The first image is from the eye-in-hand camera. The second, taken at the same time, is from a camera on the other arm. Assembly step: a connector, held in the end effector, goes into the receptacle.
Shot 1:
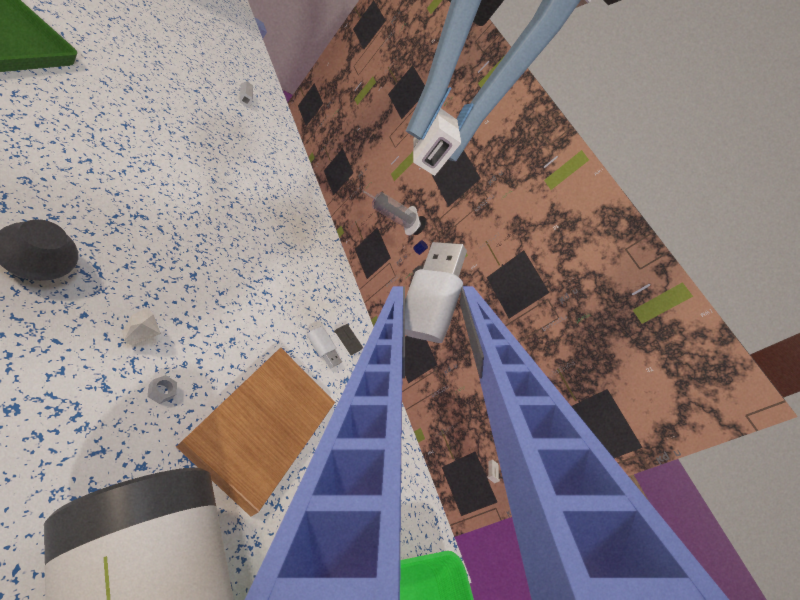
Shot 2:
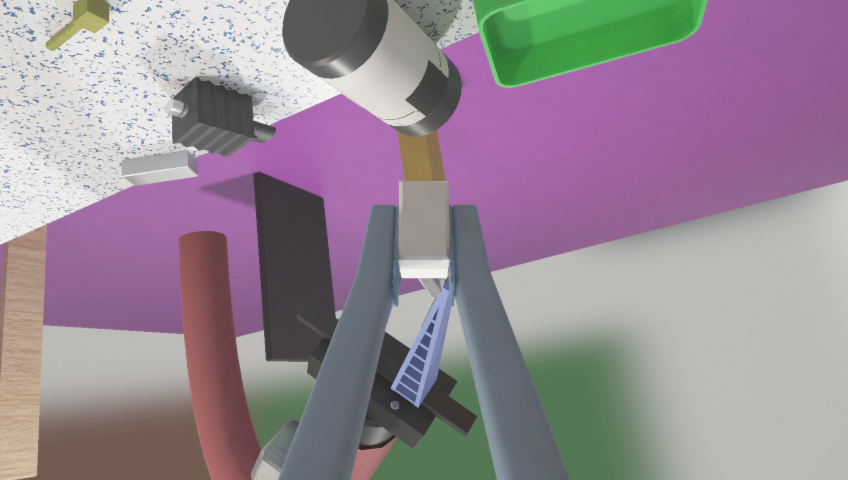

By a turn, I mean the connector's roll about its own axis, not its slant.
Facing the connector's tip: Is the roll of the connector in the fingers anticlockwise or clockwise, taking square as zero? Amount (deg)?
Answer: 28 degrees clockwise

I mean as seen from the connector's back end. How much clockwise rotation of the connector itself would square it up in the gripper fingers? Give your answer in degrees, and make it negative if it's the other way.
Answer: 28

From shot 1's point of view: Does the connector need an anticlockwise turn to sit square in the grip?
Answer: no

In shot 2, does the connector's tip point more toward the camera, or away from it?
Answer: toward

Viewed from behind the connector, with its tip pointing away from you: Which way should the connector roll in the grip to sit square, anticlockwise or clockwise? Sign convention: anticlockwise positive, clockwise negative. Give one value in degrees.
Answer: -28
